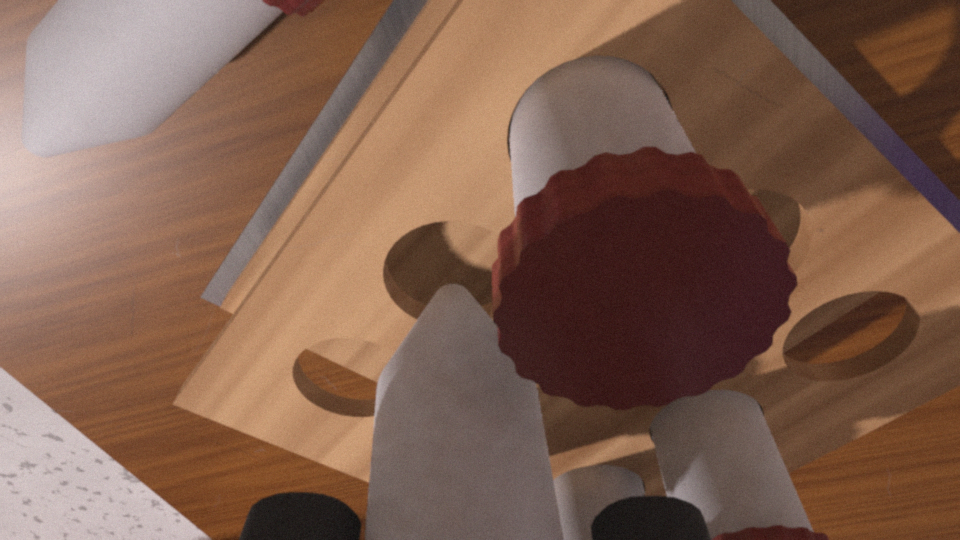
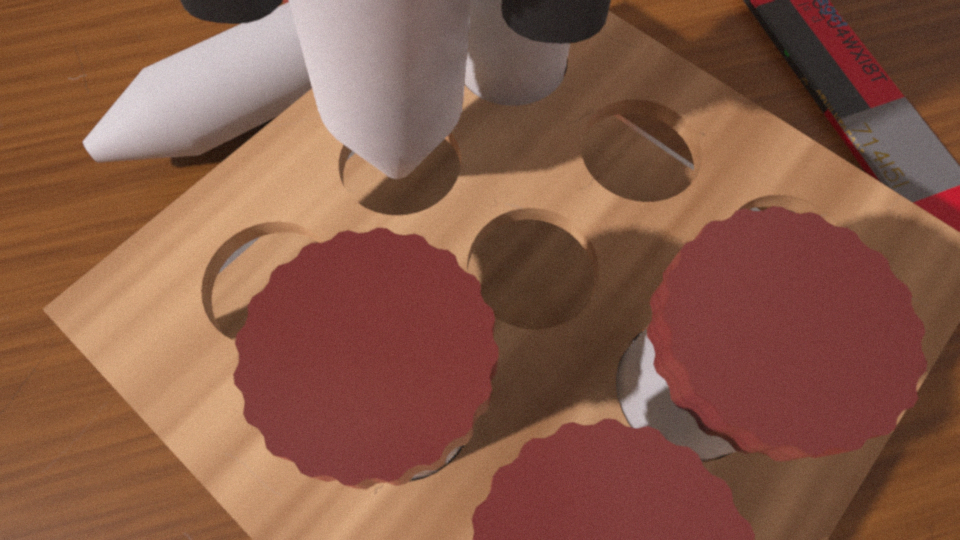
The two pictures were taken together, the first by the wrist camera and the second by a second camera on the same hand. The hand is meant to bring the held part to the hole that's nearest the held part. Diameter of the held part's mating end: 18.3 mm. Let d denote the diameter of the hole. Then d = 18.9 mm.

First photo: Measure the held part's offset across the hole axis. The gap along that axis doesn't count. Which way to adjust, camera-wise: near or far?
Near.

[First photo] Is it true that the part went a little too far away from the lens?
Yes

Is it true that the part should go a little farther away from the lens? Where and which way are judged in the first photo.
No

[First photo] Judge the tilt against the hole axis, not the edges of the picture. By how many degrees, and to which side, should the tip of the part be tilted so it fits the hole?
4.1° to the right

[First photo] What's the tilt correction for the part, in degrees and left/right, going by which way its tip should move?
4.1° right

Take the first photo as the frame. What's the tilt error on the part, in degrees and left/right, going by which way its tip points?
4.1° left
